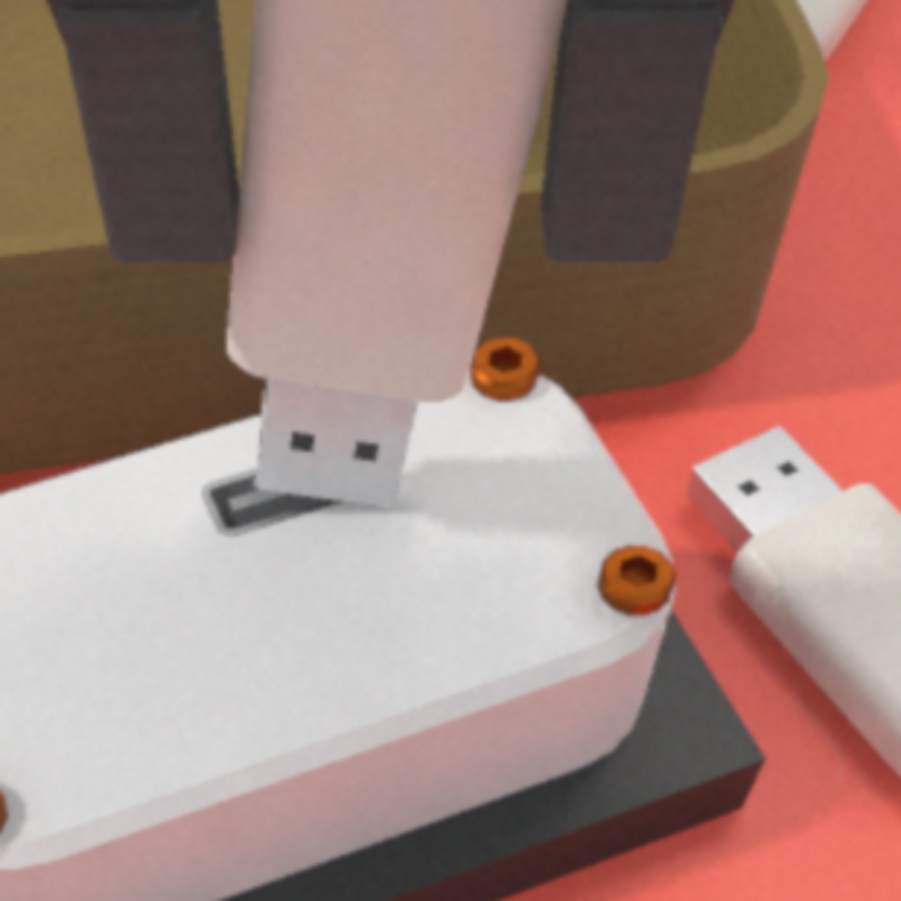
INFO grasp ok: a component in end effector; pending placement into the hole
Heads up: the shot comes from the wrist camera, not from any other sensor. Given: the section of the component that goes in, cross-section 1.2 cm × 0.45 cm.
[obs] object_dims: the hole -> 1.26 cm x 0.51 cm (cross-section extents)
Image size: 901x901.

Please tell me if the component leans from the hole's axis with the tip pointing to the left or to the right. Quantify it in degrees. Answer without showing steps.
11 degrees left
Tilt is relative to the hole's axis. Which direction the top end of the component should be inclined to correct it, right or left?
It should be inclined to the left.
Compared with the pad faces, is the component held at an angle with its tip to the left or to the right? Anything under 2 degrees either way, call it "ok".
Left
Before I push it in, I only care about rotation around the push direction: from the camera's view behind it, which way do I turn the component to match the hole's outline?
Counterclockwise
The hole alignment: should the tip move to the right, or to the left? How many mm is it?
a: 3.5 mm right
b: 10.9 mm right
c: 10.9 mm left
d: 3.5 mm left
d
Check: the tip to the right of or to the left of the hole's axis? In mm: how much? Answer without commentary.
3.5 mm right
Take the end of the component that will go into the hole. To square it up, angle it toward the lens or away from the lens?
Away from the lens
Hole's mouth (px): x=285, y=489
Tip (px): x=325, y=482
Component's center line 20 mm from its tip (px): x=363, y=267
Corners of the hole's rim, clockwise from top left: x=207, y=490, x=341, y=448, x=363, y=488, x=227, y=532
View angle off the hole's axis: 44 degrees
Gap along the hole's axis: 1.3 mm
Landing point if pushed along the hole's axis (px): x=326, y=493
